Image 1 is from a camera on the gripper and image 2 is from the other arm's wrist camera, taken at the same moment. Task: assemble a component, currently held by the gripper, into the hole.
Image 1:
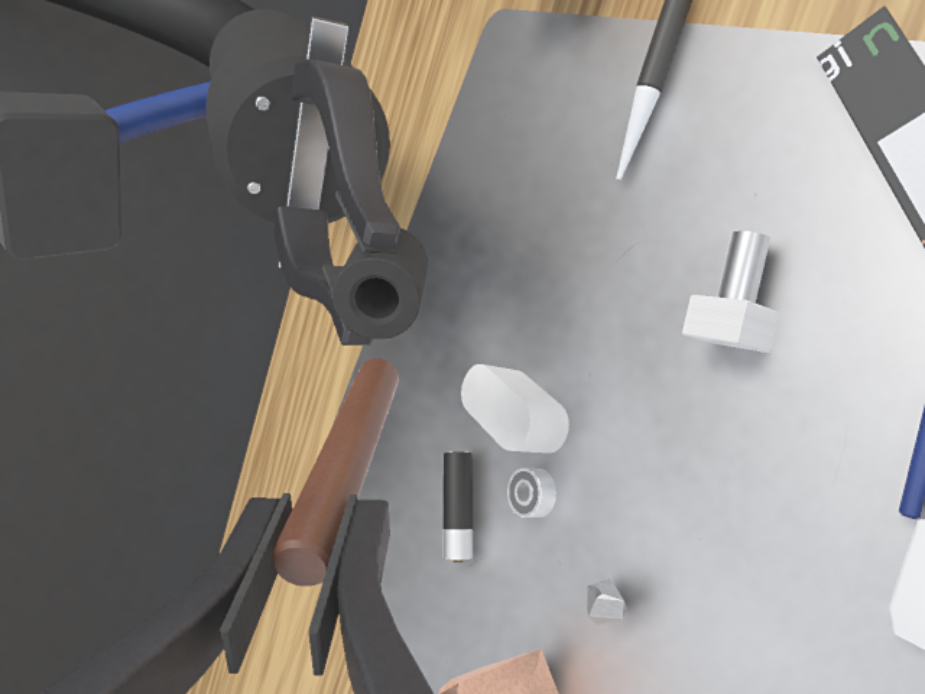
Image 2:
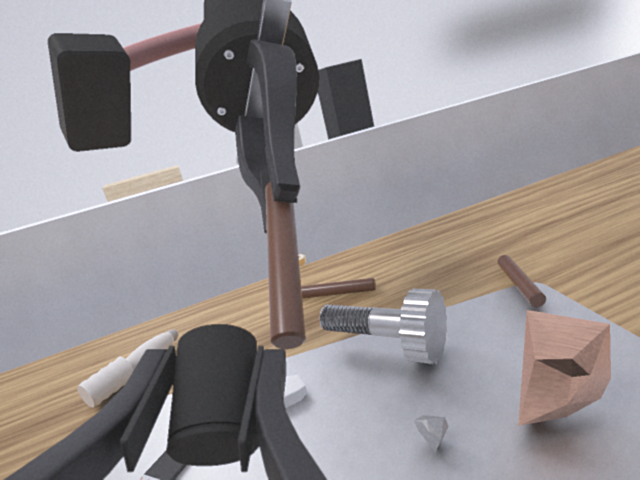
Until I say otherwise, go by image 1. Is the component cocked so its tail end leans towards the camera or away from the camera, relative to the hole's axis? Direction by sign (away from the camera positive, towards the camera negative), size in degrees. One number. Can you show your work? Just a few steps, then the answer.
Tip at (379, 374)
50 mm back along its center line: (334, 483)
If it were straight, that would be at (348, 484)
The difference has a component of 4.1 px away from the camera
At about 3.51 px/mm, that's 4.1 / 3.51 = 1.2 mm
Its tail end leans asin(1.2 / 50) = 1° that way, so its tip points towards the camera
=> 1
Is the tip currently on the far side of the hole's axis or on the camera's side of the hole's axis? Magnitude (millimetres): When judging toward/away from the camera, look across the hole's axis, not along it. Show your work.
Image 1: tip at (379, 374), hole at (376, 300)
Image 2: tip at (288, 342), hole at (218, 344)
Let g be the gap along the axis, d the offset away from image 1's camera, and s the offset to the right in image 1
s ≈ 7.3 mm
In image 1 it looks 20.2 mm out along the axis: 0.41 g + 0.91 d - 0.05 s = 20.2
In image 2 it looks 0.2 mm out along the axis: 0.87 g + 0.12 d - 0.49 s = 0.2
Solving: g = 1.3 mm, d = 22.0 mm
=> 22.0 mm to the far side
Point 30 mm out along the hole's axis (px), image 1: (358, 348)
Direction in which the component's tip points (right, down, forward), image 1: [0.08, -0.45, 0.89]
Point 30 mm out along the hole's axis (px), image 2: (220, 271)
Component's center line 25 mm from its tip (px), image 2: (284, 280)
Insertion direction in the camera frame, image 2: [0.12, 0.73, -0.67]
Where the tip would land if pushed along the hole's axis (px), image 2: (288, 346)
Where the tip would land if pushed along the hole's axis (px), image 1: (380, 372)
